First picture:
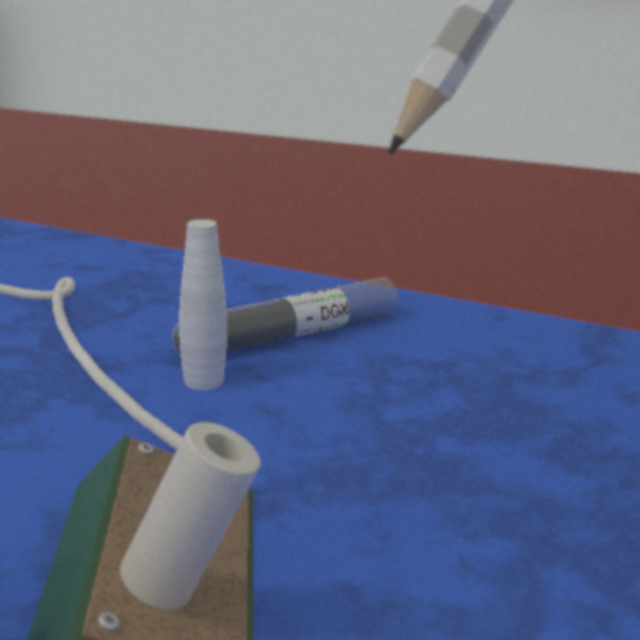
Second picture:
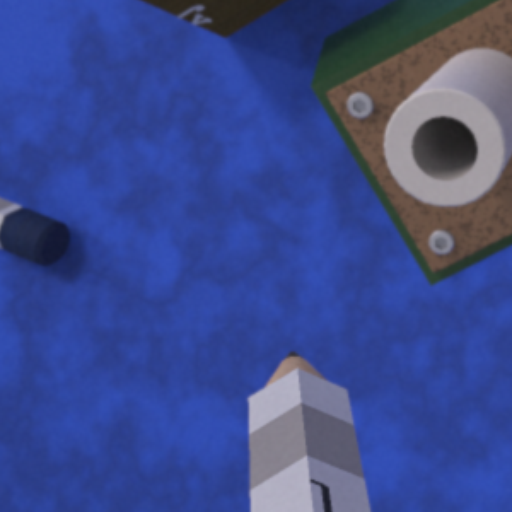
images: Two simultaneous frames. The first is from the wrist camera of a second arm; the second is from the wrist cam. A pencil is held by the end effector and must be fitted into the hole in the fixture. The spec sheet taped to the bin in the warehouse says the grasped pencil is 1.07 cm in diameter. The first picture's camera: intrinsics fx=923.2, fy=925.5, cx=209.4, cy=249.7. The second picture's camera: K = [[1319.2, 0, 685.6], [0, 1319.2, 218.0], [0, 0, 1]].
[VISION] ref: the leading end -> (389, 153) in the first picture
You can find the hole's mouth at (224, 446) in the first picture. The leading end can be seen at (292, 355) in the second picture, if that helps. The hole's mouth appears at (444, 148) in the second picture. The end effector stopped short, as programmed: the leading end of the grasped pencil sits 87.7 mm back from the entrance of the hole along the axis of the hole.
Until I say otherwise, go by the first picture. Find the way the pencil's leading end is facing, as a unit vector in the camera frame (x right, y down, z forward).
[-0.54, 0.84, 0.02]

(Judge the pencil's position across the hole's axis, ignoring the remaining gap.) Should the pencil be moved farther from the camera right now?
Yes

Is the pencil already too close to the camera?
Yes

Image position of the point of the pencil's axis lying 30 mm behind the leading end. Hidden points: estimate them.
(460, 42)

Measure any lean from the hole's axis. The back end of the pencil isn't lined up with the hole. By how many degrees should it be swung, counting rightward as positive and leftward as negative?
-5°

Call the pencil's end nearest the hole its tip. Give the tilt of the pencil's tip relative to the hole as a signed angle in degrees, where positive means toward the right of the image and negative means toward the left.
-5°

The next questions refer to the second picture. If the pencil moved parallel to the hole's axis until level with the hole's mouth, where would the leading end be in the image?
(436, 168)

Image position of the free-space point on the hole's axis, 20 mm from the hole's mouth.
(422, 176)

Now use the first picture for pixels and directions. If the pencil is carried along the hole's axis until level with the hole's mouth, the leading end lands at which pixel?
(232, 456)

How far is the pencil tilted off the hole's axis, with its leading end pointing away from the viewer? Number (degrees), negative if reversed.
-17

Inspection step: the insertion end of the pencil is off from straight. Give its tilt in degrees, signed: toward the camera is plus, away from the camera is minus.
17°
